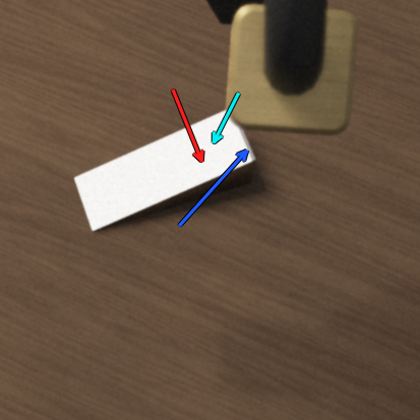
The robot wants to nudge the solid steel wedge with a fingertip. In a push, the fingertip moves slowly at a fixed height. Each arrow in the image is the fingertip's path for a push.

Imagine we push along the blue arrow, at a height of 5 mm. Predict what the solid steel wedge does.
It slides, and turns counterclockwise by about 20° (seen from above).
